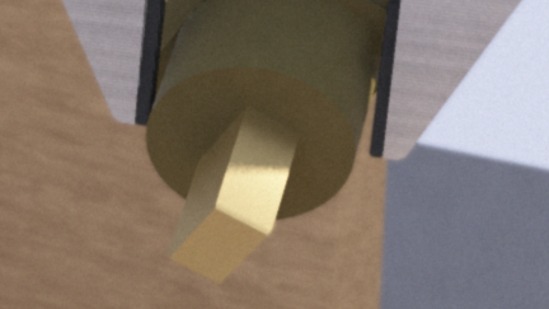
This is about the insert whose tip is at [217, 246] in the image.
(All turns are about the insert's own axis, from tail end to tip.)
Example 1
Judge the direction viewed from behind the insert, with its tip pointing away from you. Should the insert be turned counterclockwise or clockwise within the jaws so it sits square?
clockwise
